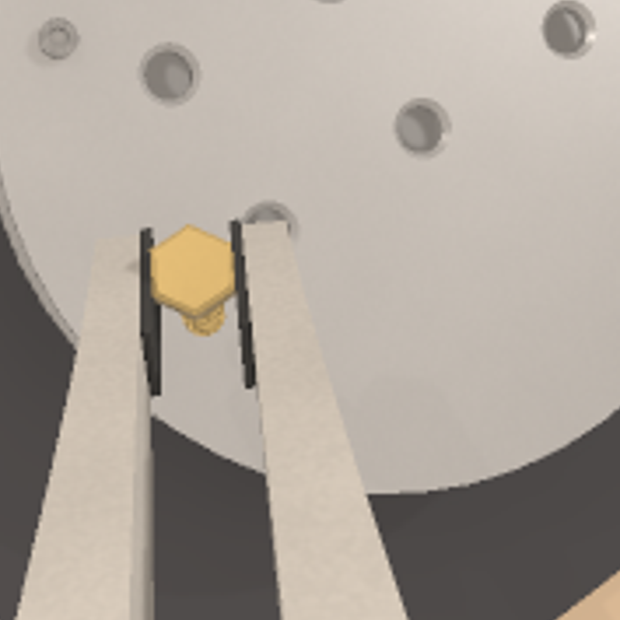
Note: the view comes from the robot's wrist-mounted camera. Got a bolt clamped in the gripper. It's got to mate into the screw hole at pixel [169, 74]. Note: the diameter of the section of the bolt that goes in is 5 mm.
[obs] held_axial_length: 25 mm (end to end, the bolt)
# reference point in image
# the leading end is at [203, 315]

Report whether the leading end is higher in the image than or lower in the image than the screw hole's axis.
Lower

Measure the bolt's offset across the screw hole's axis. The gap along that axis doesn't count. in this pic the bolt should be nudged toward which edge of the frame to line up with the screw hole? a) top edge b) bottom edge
a

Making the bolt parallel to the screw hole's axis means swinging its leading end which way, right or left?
Left

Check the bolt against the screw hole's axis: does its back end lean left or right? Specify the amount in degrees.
Left, 15.4 degrees

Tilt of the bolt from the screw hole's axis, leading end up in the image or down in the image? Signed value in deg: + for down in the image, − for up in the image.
12.5

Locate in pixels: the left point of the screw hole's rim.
[145, 73]

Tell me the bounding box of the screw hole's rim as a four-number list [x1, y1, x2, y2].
[145, 50, 193, 99]

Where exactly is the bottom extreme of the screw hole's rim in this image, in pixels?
[169, 99]

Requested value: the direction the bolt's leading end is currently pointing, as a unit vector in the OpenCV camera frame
[0.08, 0.21, 0.97]

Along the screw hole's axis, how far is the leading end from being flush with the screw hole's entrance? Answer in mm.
Unclear when looking along the axis: probably 0 to 14 mm. A side view would settle it.

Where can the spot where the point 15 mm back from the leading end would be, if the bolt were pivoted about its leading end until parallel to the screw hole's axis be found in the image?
[237, 321]

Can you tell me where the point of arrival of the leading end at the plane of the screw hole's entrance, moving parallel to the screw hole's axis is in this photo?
[190, 313]
